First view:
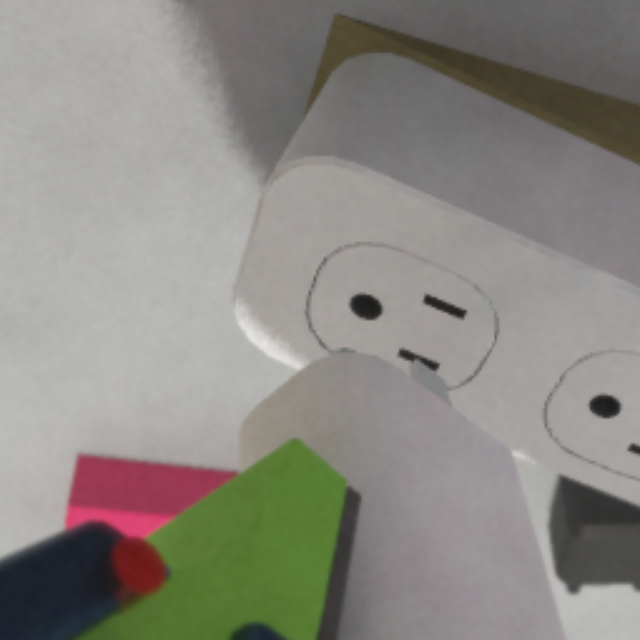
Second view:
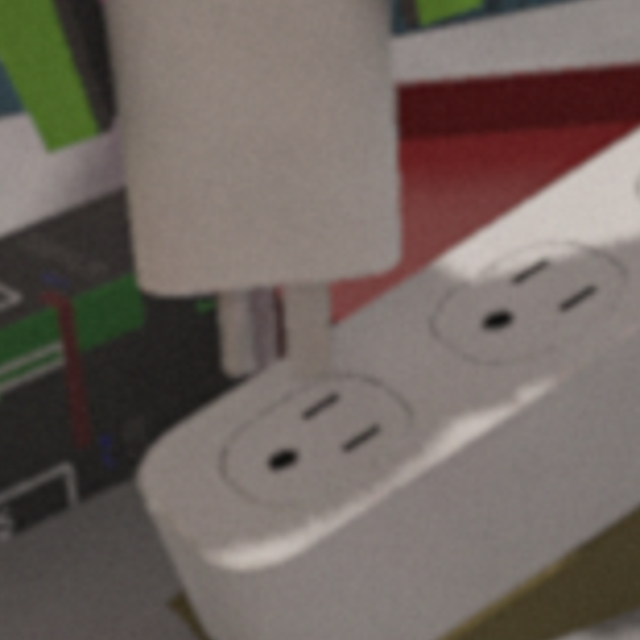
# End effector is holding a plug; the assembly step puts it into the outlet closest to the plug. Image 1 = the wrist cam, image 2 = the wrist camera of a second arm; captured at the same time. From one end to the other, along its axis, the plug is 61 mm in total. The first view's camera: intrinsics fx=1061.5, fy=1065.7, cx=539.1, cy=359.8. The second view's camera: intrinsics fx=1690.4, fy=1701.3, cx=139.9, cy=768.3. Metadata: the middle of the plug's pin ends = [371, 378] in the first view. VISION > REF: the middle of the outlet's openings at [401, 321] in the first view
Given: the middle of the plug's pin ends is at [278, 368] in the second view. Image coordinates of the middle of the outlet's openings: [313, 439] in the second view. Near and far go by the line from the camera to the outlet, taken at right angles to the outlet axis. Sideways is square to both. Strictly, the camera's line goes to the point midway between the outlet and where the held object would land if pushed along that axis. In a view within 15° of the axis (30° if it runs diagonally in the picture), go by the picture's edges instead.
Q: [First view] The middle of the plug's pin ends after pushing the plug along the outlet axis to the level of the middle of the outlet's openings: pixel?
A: [395, 315]
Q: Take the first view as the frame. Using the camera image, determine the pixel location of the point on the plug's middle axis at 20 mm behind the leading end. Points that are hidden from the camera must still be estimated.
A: [388, 478]
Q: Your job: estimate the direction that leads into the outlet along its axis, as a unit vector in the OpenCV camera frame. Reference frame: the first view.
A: [0.14, -0.67, 0.73]
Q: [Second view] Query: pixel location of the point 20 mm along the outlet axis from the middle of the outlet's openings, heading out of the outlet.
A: [276, 336]
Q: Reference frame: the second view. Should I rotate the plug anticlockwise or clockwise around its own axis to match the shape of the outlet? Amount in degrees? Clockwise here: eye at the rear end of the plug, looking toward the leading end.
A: 29 degrees anticlockwise
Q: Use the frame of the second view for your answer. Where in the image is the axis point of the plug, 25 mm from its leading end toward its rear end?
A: [264, 199]
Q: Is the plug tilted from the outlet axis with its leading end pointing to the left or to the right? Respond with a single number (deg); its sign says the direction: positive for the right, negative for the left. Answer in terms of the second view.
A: -15
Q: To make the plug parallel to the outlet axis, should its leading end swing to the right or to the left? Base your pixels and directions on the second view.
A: Right
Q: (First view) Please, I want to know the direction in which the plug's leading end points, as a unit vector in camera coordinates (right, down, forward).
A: [-0.22, -0.65, 0.73]
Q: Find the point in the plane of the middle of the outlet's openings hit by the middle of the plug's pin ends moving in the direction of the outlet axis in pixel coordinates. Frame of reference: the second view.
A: [305, 441]
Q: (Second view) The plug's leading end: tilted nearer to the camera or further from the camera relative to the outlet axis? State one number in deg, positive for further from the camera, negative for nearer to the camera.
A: -15
